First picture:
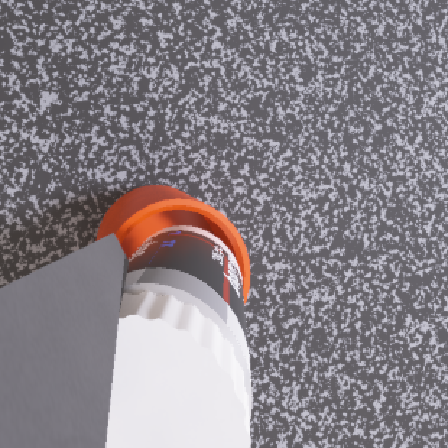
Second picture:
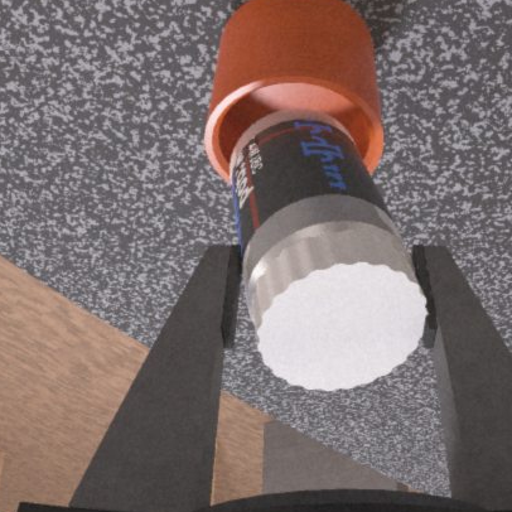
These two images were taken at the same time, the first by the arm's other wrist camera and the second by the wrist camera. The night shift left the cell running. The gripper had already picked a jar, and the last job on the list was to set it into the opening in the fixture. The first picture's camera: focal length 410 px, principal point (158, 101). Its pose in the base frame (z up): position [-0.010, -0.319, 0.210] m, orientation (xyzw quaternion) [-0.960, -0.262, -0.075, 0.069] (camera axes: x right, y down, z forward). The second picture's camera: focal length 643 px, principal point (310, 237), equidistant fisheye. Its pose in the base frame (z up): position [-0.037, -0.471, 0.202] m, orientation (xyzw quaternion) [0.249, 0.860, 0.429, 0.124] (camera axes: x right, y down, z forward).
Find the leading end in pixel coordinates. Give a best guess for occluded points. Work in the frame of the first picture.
(184, 282)

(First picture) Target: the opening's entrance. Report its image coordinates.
(177, 277)

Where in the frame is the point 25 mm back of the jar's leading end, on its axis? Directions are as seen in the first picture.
(176, 309)

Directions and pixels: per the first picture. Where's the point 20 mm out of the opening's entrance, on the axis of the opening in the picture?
(191, 296)

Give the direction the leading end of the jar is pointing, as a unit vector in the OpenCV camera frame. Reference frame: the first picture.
[0.17, 0.10, 0.98]

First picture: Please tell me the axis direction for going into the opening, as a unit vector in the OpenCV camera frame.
[-0.18, 0.09, 0.98]

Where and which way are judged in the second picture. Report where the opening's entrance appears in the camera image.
(294, 145)

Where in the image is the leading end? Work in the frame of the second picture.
(293, 164)

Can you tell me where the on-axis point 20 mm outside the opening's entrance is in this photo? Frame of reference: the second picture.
(292, 191)

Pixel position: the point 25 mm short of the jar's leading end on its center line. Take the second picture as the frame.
(305, 205)

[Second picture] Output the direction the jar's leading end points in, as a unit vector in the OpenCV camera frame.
[-0.17, -0.57, 0.81]

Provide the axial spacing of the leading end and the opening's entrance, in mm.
8

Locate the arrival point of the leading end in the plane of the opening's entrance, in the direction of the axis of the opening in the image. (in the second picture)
(294, 148)

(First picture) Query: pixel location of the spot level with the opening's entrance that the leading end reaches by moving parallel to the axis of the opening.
(180, 275)

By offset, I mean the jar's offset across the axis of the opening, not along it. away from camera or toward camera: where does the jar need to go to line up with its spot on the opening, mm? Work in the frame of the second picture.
toward camera, 1 mm

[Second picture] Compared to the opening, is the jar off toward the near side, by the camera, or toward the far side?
Toward the far side, 1 mm.

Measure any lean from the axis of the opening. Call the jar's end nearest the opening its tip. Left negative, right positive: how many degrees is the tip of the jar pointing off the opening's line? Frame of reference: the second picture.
-9°

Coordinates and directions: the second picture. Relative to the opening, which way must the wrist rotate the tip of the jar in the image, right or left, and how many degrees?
Right, 9 degrees

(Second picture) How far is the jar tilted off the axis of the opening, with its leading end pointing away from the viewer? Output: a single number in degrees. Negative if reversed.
+18

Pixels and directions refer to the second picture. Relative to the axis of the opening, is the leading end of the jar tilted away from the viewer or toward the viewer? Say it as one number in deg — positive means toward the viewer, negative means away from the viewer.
-18

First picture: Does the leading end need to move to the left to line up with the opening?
yes
